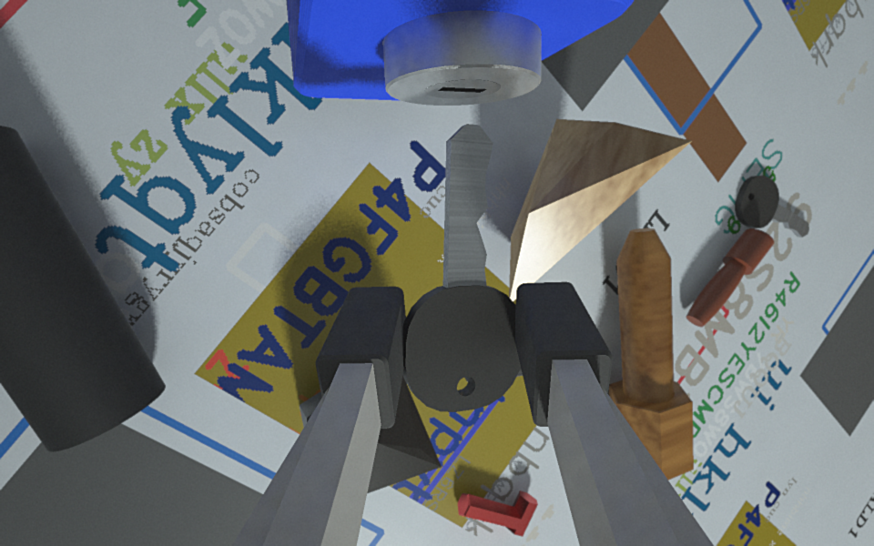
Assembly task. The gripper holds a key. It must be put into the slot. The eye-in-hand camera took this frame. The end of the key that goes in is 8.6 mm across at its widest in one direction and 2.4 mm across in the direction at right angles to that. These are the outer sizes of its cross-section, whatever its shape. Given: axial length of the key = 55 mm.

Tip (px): (470, 125)
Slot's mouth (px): (462, 89)
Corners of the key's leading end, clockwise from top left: (461, 126), (466, 123), (479, 125), (473, 127)
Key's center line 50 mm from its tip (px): (462, 381)
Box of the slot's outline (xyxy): [437, 86, 487, 92]
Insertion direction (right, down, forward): [-0.04, -0.98, -0.17]
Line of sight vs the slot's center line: 77°
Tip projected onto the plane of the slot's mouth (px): (469, 84)

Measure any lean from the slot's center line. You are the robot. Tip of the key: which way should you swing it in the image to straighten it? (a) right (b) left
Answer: b

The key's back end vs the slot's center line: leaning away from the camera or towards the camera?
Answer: Towards

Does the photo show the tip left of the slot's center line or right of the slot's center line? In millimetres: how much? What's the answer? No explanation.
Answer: Right, 1.3 mm

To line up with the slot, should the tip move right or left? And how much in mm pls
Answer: Left, 1.3 mm

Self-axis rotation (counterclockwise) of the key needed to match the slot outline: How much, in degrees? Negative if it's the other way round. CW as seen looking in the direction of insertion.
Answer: 1

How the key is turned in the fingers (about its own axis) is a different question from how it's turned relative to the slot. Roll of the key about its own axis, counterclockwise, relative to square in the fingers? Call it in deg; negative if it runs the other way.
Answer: -23

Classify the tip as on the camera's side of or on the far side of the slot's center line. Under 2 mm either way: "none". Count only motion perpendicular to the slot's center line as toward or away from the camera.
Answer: Camera's side

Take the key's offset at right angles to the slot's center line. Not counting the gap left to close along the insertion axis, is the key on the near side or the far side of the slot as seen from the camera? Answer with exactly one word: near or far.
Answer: near
